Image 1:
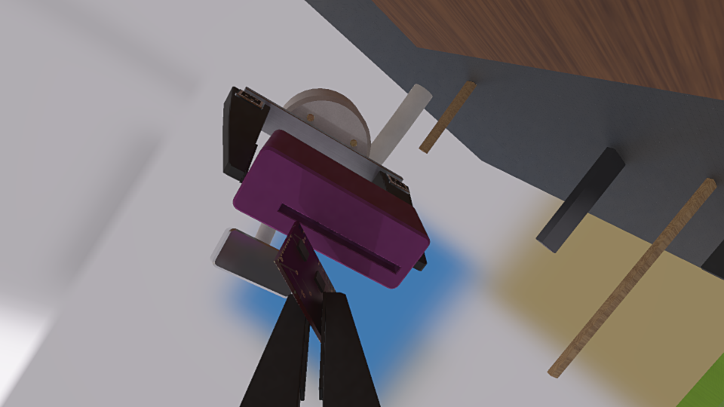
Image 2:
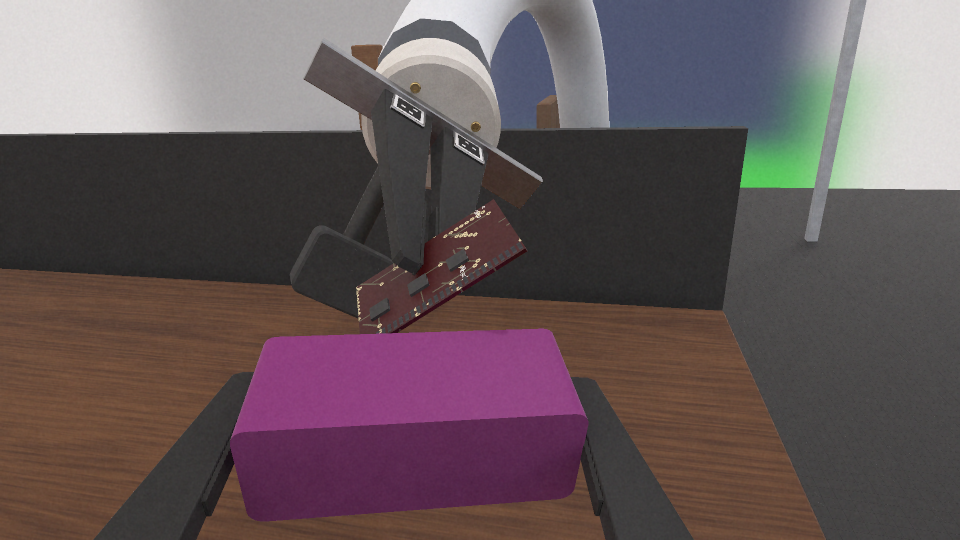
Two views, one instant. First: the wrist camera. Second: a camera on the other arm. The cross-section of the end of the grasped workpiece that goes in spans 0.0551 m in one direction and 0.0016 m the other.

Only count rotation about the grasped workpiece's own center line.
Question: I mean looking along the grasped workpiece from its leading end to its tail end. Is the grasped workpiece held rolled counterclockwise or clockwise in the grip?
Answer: clockwise

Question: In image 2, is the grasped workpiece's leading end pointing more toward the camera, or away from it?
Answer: toward

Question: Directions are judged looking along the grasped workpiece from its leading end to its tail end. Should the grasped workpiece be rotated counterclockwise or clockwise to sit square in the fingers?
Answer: counterclockwise
